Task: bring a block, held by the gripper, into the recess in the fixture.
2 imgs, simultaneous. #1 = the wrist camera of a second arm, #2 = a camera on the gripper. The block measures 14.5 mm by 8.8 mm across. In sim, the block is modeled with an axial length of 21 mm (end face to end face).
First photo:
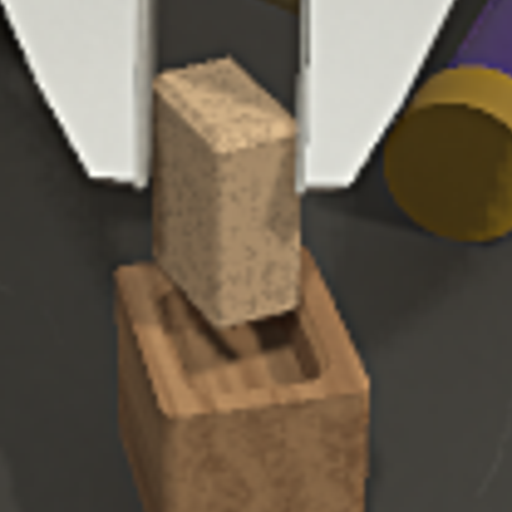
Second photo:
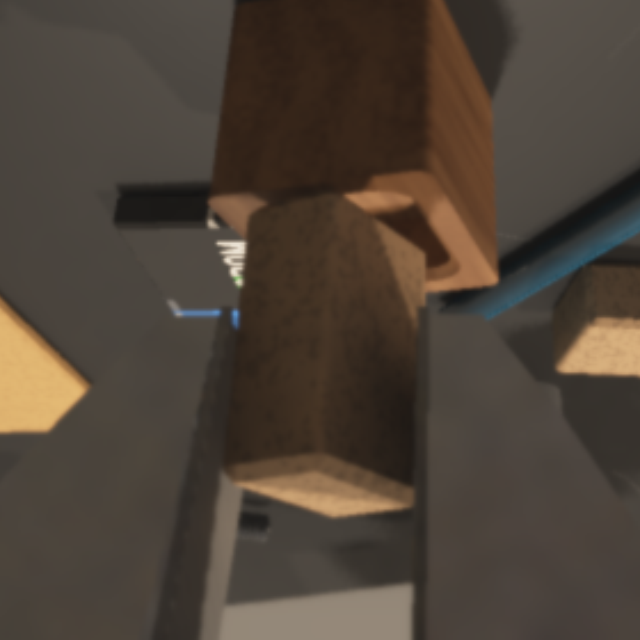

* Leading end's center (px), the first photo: (224, 286)
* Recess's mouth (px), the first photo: (238, 327)
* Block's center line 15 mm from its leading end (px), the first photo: (225, 150)
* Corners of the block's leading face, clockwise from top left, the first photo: (162, 262), (227, 245), (288, 311), (221, 330)
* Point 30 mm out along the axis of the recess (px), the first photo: (241, 41)
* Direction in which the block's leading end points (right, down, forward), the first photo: [0.00, 0.81, 0.58]
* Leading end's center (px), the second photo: (339, 225)
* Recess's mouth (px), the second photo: (363, 244)
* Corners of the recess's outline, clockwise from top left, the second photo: (257, 210), (400, 192), (457, 274), (331, 288)
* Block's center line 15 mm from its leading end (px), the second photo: (329, 413)
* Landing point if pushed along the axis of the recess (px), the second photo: (340, 217)
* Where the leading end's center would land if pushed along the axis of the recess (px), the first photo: (224, 292)
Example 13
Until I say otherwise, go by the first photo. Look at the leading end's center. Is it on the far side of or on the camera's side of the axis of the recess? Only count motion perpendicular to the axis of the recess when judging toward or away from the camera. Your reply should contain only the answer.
Far side
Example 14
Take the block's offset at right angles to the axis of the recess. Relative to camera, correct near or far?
Near
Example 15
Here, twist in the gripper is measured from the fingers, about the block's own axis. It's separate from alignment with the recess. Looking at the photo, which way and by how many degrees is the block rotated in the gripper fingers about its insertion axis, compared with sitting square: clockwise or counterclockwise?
counterclockwise, 30°
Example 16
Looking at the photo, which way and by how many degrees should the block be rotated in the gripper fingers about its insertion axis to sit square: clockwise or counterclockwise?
clockwise, 30°
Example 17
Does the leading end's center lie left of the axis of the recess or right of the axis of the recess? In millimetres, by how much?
1.4 mm left
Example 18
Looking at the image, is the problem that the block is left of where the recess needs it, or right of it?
It's left of it.
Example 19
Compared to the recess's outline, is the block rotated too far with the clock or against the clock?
against
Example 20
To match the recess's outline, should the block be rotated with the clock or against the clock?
with
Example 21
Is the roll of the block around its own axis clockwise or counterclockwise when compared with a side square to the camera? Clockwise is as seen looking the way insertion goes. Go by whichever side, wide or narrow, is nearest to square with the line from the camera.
Counterclockwise
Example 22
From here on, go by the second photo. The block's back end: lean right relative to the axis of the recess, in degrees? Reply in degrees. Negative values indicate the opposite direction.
0
